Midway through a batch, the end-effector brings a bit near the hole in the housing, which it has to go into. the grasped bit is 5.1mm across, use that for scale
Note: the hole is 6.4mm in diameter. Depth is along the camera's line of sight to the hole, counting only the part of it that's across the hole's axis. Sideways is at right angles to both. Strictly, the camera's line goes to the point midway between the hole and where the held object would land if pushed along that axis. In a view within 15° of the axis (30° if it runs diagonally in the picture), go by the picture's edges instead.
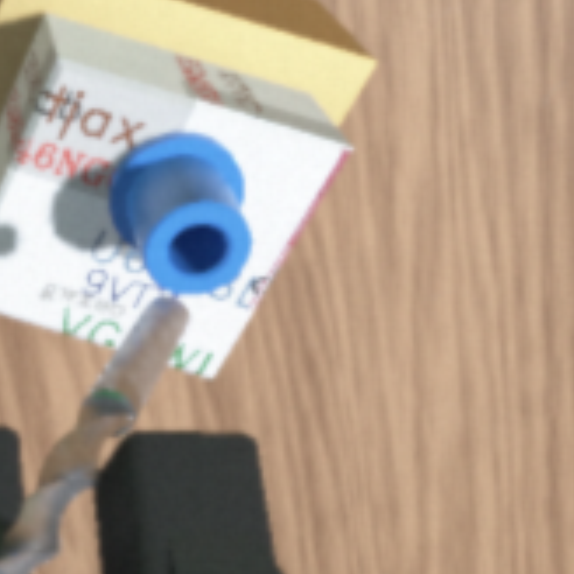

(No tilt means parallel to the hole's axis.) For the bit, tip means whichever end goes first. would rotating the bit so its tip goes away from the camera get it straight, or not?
no
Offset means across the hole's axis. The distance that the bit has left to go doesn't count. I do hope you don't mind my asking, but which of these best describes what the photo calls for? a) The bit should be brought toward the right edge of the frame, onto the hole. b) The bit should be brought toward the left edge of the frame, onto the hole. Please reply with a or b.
a
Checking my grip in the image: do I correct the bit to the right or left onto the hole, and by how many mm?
Right, 5.2 mm
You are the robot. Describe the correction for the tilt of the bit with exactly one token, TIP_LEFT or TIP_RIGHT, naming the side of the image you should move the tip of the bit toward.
TIP_LEFT
